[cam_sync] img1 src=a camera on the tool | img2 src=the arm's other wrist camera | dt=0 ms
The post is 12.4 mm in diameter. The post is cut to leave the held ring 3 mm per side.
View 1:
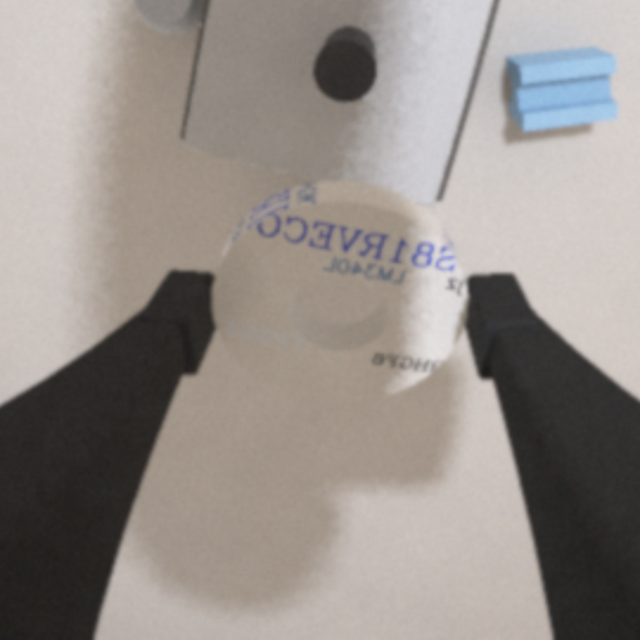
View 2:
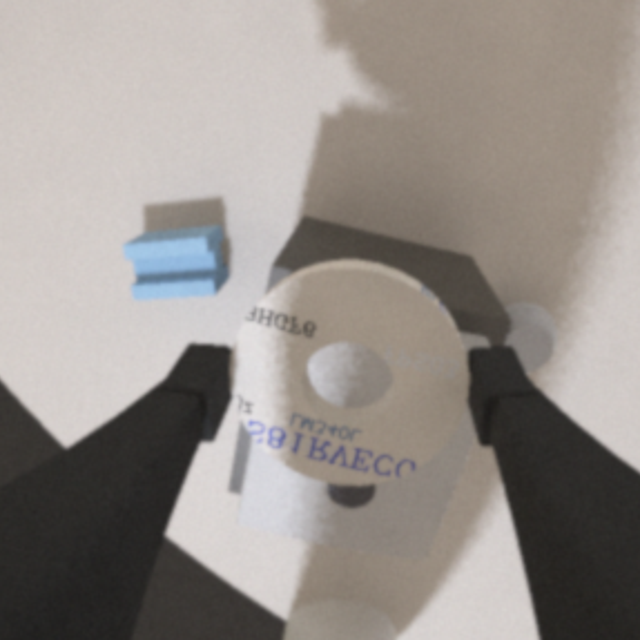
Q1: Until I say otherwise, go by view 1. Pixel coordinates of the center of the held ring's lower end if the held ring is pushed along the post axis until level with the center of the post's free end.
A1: (341, 263)
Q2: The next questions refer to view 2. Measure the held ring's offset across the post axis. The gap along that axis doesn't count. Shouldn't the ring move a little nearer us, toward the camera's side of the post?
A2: No
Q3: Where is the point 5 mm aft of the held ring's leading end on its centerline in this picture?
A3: (348, 378)
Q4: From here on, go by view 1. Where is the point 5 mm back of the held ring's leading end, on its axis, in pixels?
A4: (339, 303)
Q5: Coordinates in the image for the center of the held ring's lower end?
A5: (339, 288)
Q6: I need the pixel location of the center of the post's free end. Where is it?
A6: (345, 71)
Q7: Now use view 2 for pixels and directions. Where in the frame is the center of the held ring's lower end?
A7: (350, 369)
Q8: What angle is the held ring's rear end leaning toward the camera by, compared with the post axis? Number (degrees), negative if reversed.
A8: 5
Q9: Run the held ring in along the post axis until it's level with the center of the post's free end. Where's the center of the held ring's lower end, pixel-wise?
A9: (352, 349)
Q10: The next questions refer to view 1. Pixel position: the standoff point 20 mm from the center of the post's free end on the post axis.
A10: (340, 93)
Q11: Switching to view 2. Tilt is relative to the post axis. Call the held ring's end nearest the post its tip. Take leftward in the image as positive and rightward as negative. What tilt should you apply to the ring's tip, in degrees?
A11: 3°
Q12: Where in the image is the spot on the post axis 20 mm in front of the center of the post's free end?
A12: (348, 541)
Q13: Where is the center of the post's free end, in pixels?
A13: (351, 490)
